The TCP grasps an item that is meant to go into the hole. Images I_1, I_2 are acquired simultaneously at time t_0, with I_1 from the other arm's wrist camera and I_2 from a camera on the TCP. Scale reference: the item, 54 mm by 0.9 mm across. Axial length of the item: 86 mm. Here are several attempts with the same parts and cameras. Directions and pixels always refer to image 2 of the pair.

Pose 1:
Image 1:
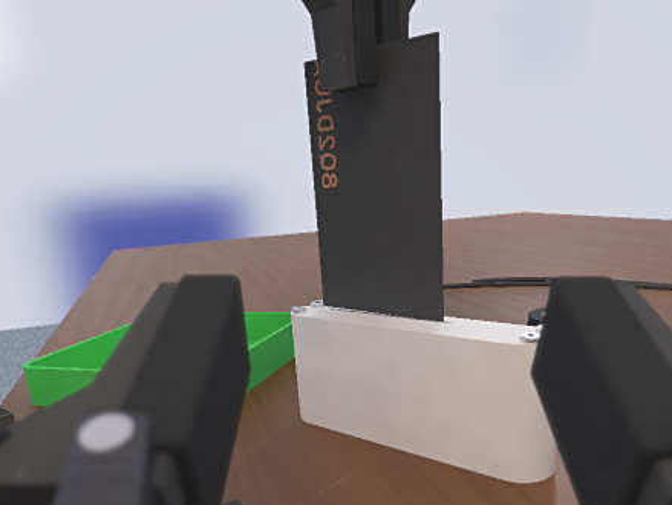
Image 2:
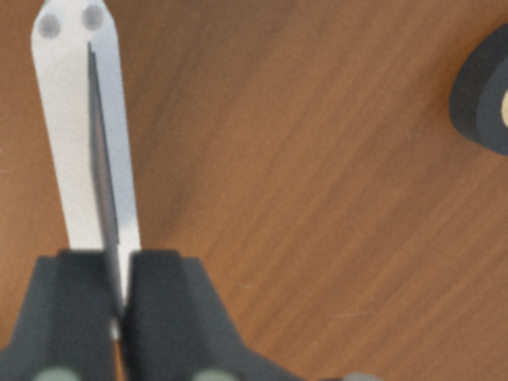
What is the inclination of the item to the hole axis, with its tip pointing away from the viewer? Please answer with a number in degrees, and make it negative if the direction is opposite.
-1
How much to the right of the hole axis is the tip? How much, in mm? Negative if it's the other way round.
0
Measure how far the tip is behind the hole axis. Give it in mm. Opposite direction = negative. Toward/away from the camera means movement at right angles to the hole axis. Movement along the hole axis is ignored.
-3
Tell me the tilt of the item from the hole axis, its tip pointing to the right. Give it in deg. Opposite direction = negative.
1
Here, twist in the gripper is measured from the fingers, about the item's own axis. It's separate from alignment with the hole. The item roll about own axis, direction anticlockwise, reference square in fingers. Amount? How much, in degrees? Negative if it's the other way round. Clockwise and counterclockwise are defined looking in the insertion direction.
10
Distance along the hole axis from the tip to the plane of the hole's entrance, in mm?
1 mm

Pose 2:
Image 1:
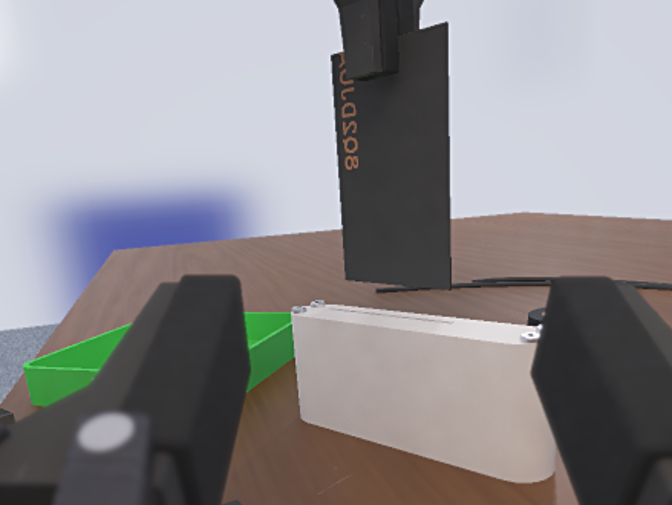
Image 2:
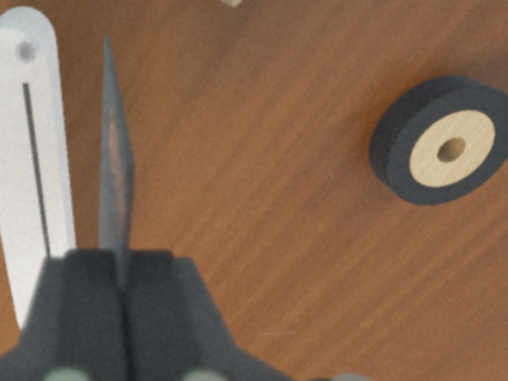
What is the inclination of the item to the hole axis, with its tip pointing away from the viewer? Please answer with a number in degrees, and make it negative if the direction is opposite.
0
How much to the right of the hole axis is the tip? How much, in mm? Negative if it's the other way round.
18
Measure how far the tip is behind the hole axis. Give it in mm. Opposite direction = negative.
-14
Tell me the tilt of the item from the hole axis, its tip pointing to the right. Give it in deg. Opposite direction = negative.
0
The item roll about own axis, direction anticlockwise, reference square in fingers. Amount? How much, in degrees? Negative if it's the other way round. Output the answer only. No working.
0
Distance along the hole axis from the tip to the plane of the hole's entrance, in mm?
7 mm

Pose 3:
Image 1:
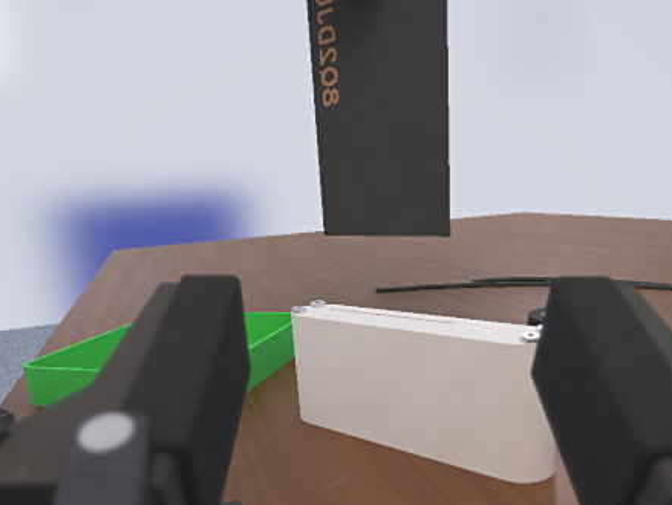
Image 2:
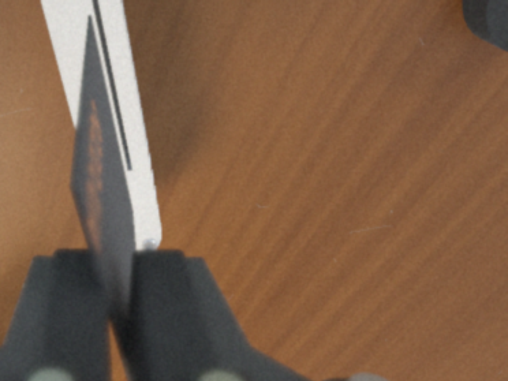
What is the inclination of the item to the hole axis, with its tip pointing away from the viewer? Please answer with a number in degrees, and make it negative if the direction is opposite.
0
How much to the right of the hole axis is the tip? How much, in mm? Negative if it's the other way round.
0
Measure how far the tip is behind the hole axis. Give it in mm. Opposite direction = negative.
0
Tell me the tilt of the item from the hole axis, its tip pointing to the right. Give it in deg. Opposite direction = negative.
0
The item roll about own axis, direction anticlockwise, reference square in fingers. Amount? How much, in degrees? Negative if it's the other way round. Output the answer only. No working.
15
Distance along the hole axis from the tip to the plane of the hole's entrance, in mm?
28 mm

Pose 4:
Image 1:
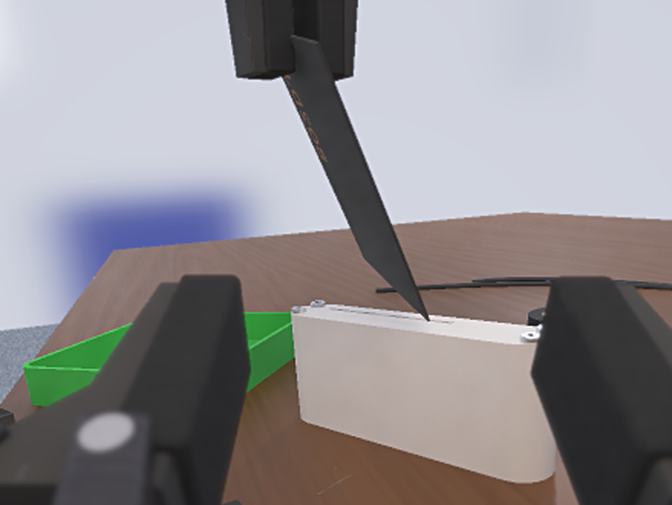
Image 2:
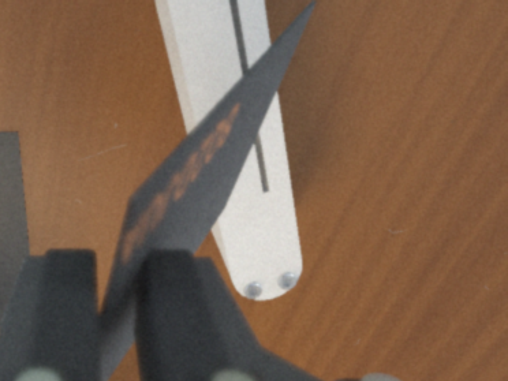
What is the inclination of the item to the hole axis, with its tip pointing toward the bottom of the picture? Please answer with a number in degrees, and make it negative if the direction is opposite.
-11
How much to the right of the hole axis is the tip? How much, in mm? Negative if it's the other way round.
1
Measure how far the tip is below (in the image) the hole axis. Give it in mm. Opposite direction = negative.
4
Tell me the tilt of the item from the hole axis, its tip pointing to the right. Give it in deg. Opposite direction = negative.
28
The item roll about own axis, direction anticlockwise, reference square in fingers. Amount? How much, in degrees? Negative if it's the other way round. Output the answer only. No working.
-9
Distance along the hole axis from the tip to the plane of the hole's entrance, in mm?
11 mm
